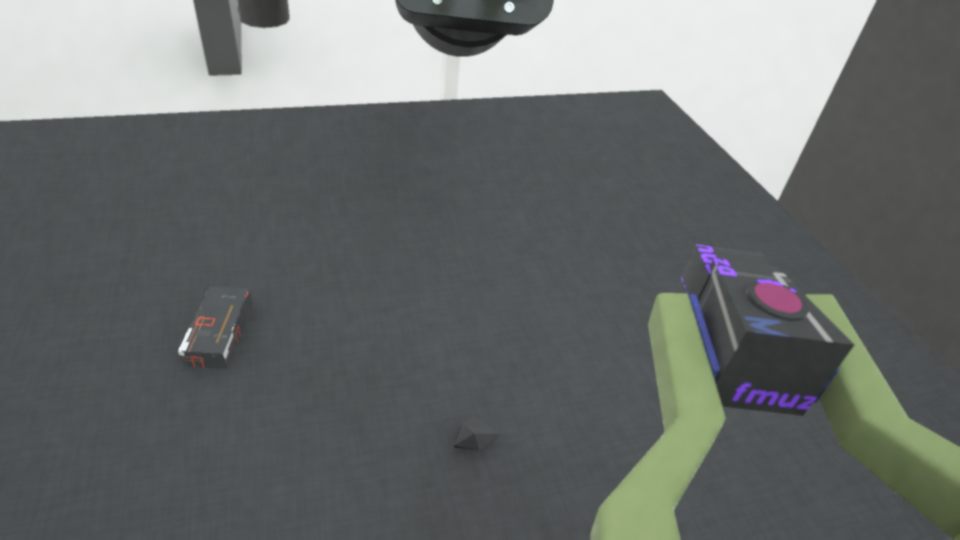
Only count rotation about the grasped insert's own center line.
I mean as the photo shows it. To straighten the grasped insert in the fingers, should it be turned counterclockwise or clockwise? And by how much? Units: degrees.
9° counterclockwise
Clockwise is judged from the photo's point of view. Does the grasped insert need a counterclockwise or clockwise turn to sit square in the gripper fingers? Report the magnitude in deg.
9° counterclockwise
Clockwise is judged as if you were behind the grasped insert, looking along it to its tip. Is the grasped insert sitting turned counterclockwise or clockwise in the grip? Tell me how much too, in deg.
9° clockwise
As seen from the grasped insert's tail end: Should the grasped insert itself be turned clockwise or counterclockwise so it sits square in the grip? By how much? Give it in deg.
9° counterclockwise
